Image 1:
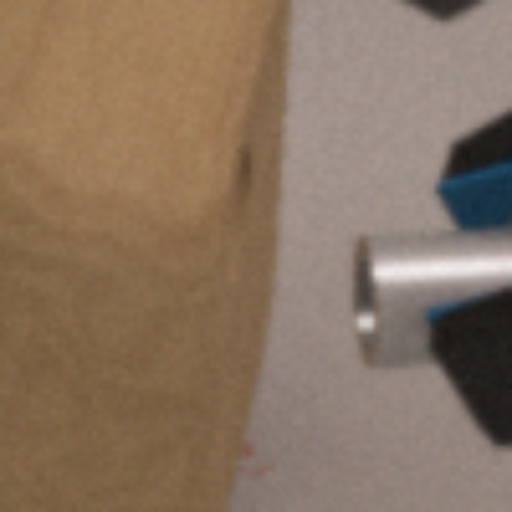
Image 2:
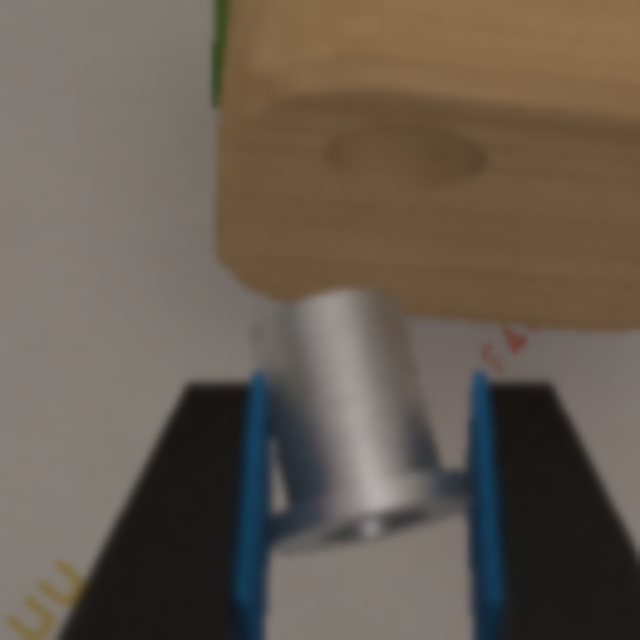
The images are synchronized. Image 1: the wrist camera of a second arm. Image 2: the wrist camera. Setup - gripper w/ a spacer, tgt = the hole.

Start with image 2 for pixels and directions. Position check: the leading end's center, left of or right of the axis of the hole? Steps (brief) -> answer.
Leading end at [323, 318], hole at [406, 158]
Gap along the axis ≈ 12.0 mm
Pushed straight in, it lands at [332, 174]
Its miss has a component of 72.8 px left
Scale that way ≈ 12.99 px/mm
Offset = 72.8 / 12.99 = 5.6 mm
Final answer: Left

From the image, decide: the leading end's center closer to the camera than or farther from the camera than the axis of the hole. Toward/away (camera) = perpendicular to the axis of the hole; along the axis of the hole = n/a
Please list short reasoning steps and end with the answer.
Image 2: leading end at [323, 318], hole at [406, 158]
Image 1: leading end at [365, 302], hole at [240, 212]
Let g be the gap along the axis, d the offset away from image 2's camera, and s the offset to the right in image 2
s ≈ -5.6 mm
In image 2 it looks 12.3 mm out along the axis: 0.91 g + 0.42 d + 0.01 s = 12.3
In image 1 it looks 6.5 mm across the axis (down is positive): 0.74 d - 0.67 s = 6.5
Solving: g = 11.9 mm, d = 3.7 mm
Final answer: Farther

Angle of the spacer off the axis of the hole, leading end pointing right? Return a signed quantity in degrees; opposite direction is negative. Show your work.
Leading end at [323, 318]
10 mm back along its center line: [354, 444]
If it were straight, that would be at [315, 447]
The difference has a component of 38.7 px right
At about 13.54 px/mm, that's 38.7 / 13.54 = 2.9 mm
Its back end leans asin(2.9 / 10) = 17° that way, so its leading end points left
Final answer: -17
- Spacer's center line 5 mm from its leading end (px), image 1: [421, 299]
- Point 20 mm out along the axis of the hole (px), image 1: [466, 240]
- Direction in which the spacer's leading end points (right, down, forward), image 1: [-1.00, 0.05, -0.07]
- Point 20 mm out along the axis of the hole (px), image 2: [394, 412]
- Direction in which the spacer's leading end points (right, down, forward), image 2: [-0.24, -0.95, 0.19]
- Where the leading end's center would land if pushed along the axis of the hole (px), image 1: [229, 285]

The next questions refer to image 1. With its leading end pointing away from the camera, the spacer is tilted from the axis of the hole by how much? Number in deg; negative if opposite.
-13

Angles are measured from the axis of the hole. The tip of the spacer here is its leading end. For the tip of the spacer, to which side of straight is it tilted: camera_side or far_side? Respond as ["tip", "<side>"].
["tip", "camera_side"]
